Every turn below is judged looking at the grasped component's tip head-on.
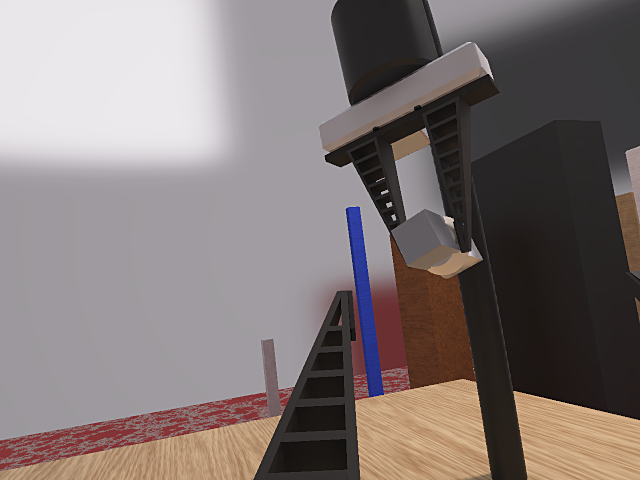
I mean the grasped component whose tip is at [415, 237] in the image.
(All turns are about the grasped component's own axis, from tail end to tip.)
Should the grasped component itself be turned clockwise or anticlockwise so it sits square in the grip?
clockwise
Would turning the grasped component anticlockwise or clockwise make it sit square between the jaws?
clockwise
